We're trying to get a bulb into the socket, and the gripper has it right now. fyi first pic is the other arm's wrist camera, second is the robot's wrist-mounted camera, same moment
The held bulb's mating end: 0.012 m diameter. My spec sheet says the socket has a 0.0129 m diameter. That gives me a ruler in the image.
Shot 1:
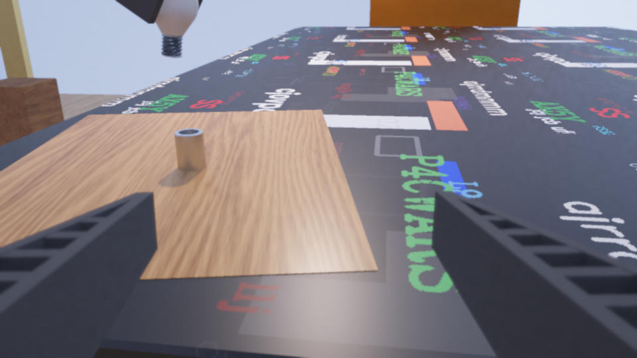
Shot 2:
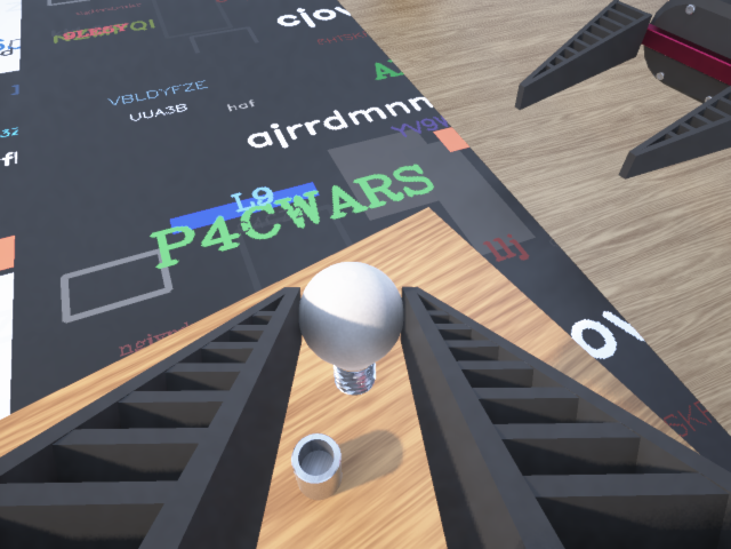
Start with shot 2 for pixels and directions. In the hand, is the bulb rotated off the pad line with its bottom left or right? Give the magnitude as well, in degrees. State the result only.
right, 2 degrees
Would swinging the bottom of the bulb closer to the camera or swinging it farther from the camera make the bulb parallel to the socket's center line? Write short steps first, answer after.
If it were straight, the bulb would be seen about 26° from end-on
It's seen about 35° from end-on
Its top leans 35 - 26 = 9° farther from the camera, so its bottom points closer to the camera
Answer: farther
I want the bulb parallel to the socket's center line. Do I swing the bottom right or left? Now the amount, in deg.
left, 1 degree
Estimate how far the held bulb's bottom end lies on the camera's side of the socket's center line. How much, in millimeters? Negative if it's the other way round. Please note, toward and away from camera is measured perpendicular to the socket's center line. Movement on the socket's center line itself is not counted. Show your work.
Shot 2: bottom at (355, 379), socket at (316, 456)
Shot 1: bottom at (171, 55), socket at (188, 131)
Let g be the gap along the axis, d the offset away from shot 2's camera, and s the offset to the right in shot 2
s ≈ 14.3 mm
In shot 2 it looks 18.2 mm out along the axis: 0.32 g + 0.94 d - 0.12 s = 18.2
In shot 1 it looks 43.1 mm out along the axis: 0.97 g - 0.16 d - 0.2 s = 43.1
Solving: g = 48.2 mm, d = 4.8 mm
Answer: -4.8
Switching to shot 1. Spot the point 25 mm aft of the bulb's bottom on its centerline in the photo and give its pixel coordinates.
(173, 9)
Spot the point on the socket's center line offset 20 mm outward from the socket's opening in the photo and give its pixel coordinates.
(185, 100)
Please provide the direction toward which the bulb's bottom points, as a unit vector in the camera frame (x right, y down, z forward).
[-0.14, 0.91, 0.39]
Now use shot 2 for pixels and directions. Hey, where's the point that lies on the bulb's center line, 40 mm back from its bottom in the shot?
(349, 277)
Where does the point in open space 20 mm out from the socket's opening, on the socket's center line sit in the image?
(312, 436)
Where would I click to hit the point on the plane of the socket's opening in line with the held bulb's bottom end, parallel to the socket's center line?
(354, 439)
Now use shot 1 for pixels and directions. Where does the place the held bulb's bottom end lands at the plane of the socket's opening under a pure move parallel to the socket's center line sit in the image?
(180, 138)
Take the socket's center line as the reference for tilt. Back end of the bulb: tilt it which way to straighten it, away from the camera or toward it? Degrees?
Away from the camera, 5°
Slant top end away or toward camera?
away
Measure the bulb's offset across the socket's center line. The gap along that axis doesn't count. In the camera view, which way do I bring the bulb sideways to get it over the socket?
To the right
